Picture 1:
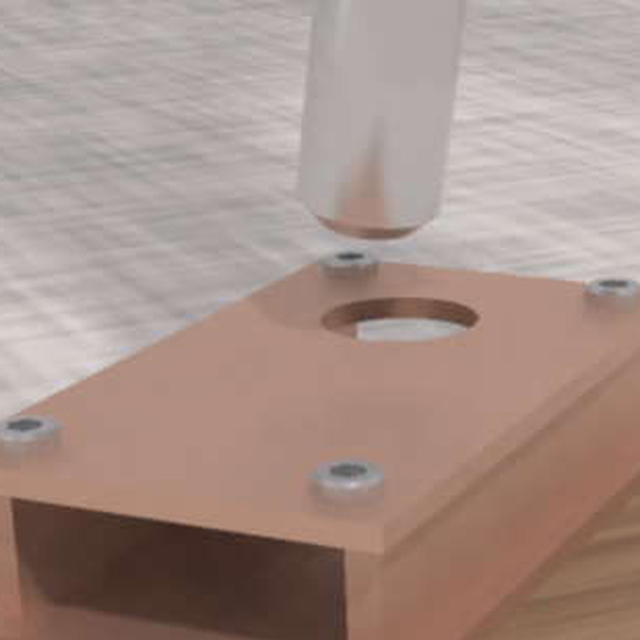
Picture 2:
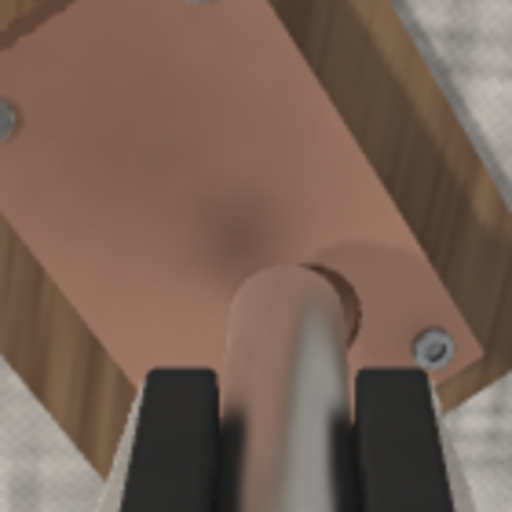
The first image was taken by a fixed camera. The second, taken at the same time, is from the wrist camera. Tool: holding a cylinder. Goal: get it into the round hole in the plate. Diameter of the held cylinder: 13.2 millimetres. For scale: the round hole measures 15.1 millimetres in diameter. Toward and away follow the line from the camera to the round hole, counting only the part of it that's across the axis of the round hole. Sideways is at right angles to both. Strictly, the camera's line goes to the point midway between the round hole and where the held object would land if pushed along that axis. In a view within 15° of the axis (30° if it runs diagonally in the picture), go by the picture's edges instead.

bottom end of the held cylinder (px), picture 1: [366, 219]
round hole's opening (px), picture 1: [399, 318]
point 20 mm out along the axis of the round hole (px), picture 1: [394, 109]
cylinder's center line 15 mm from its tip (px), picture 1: [383, 60]
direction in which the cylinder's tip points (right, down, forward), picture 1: [-0.15, 0.86, 0.48]
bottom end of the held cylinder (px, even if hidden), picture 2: [286, 311]
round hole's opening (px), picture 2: [303, 320]
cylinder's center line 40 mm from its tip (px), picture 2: [287, 488]
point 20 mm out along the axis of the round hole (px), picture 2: [341, 386]
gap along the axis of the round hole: 11.4 mm
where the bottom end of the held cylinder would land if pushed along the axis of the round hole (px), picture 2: [267, 277]
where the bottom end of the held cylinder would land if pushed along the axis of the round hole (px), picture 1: [370, 340]
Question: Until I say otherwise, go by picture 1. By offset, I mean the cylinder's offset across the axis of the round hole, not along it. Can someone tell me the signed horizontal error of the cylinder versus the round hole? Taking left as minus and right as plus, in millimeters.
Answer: -2.8 mm
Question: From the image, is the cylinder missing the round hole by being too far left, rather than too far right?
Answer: Yes
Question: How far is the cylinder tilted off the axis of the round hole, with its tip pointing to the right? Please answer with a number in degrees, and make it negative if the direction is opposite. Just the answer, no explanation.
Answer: -8
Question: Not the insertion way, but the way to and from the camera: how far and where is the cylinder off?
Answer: 7.2 mm too close to the camera
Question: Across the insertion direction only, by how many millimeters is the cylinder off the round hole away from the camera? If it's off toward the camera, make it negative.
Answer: -7.2 mm
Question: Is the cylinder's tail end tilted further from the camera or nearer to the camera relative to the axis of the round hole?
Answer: nearer
